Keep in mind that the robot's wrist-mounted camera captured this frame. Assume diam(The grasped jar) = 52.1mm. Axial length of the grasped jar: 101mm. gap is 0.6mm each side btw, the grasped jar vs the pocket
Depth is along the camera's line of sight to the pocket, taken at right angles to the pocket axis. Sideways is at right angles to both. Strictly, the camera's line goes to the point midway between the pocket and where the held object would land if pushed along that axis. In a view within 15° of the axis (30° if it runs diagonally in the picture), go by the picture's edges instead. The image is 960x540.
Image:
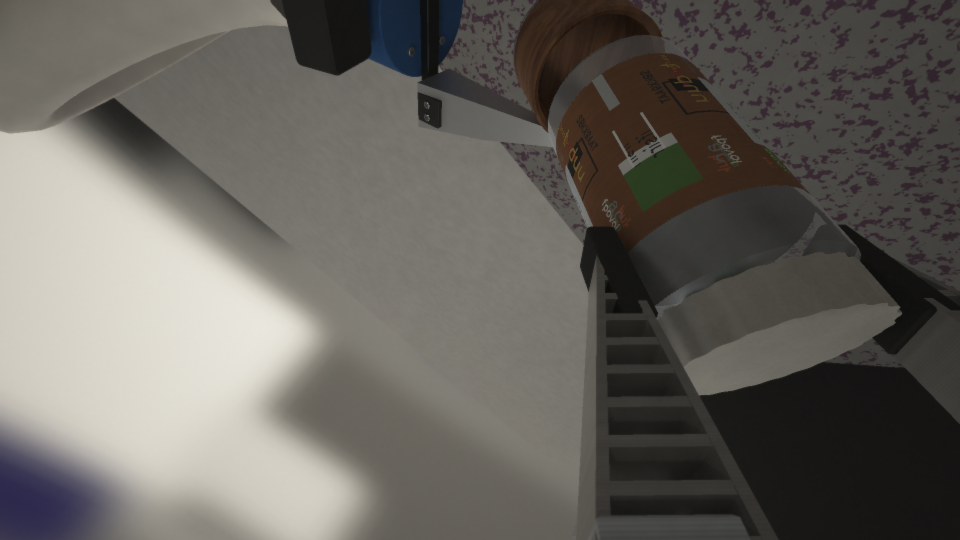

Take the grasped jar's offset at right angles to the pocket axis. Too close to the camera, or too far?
Too close.
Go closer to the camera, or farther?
Farther.
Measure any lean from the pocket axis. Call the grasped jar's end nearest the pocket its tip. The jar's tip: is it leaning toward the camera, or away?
toward
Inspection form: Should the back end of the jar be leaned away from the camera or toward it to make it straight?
The back end should be leaned 4.3° toward the camera.
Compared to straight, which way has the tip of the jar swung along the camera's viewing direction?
Toward the camera
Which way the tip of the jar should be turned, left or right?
It should be turned to the left.
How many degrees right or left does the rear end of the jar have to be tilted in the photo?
3.7° right.
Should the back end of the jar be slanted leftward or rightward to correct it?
It should be slanted rightward.
